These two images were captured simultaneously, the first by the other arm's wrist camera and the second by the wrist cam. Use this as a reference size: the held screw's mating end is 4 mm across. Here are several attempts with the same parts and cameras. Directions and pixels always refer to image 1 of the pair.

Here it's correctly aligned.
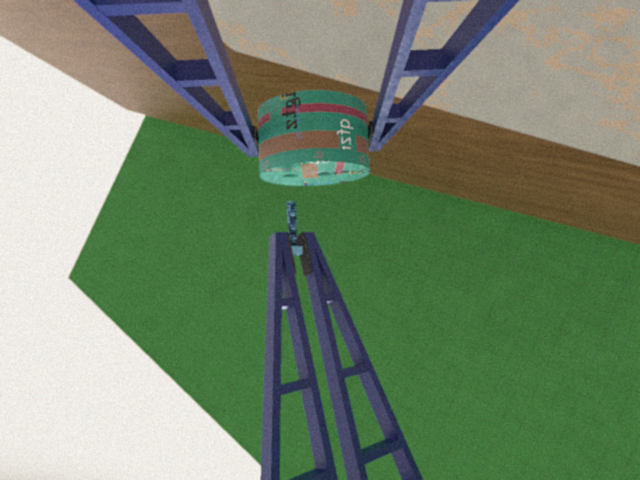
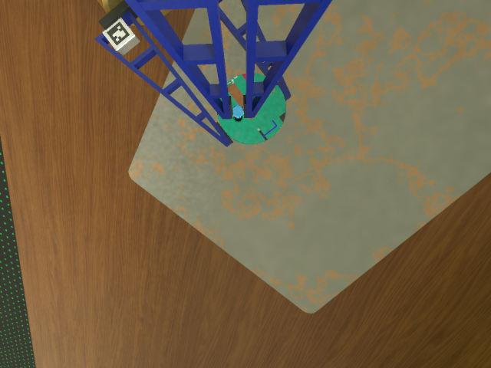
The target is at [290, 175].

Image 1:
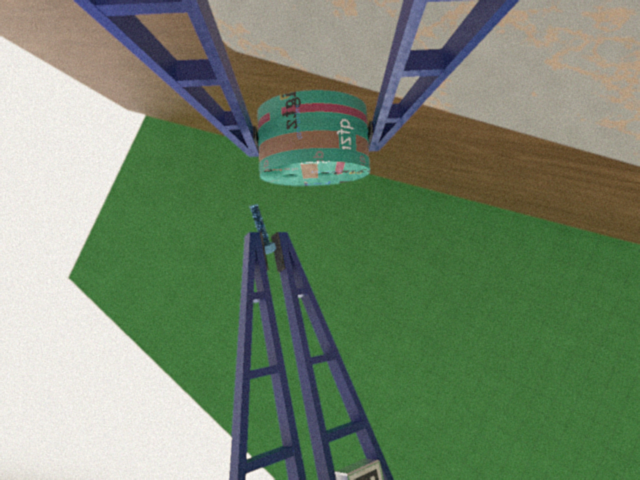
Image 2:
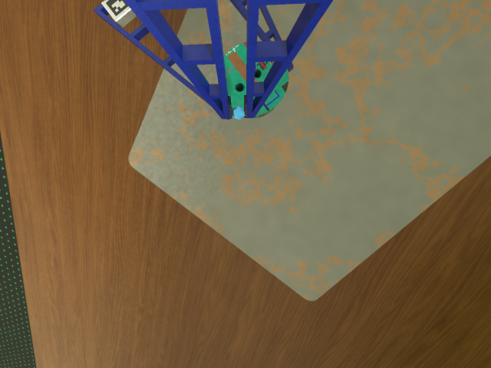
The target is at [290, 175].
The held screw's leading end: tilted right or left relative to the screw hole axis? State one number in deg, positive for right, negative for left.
-15
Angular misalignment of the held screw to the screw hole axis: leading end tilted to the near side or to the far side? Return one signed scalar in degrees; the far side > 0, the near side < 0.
-16
